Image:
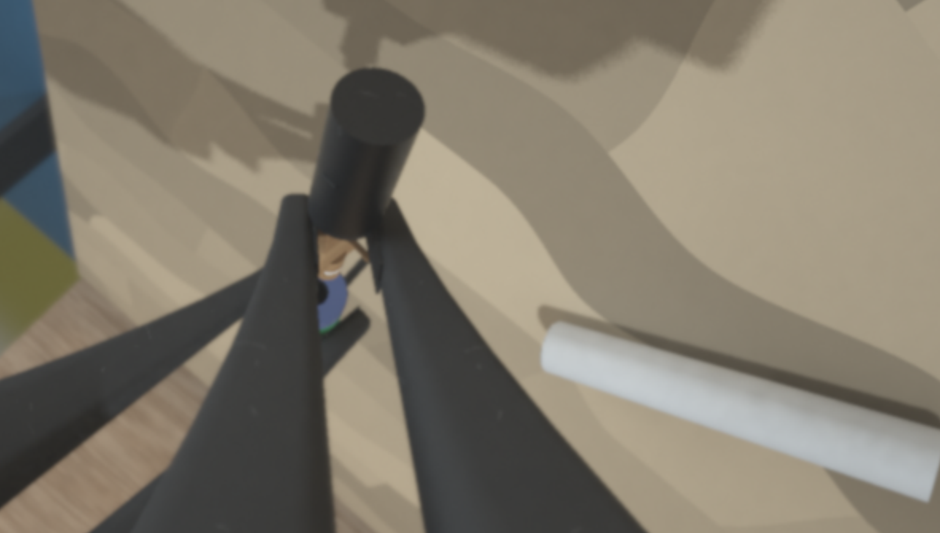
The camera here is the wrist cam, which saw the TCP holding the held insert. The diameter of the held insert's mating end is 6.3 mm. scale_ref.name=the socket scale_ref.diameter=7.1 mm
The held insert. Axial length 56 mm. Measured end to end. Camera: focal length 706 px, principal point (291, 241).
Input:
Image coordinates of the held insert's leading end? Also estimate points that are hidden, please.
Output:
(326, 267)
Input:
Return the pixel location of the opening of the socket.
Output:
(314, 292)
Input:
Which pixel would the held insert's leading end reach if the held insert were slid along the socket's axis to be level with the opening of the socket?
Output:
(320, 290)
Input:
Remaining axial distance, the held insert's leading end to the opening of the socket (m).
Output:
Can't tell exactly when looking along the axis: probably 0.012 to 0.031 m. A look from the side would settle it.
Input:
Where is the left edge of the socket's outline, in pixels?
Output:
(300, 292)
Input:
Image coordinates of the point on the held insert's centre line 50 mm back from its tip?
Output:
(370, 129)
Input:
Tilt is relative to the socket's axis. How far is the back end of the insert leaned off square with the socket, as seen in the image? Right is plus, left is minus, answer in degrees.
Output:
4°
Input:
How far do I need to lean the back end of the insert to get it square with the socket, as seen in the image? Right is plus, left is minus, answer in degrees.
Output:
-4°
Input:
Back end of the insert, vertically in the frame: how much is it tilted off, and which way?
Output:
10°, up
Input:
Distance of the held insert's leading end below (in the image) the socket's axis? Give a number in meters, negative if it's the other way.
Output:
0.000
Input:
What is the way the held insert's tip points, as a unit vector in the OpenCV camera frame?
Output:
[-0.09, 0.45, 0.89]
